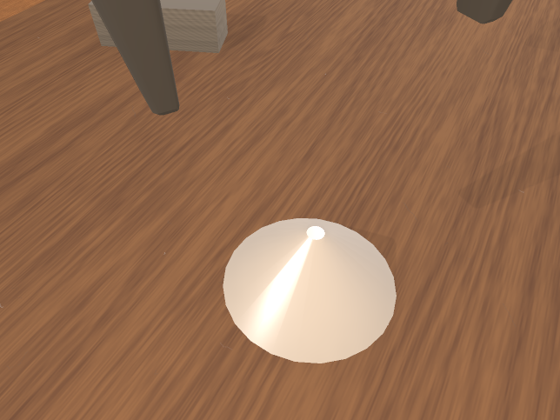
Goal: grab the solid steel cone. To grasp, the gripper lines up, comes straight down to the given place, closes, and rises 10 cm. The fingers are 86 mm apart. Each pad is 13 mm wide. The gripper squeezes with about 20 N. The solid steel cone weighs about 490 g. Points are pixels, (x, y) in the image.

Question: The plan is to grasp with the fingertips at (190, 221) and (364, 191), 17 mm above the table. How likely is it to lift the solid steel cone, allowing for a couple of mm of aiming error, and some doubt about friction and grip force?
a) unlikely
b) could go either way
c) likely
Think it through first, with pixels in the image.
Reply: Way in: clear.
Between the pads: nothing. They close 6 mm to the side of it.
Answer: a
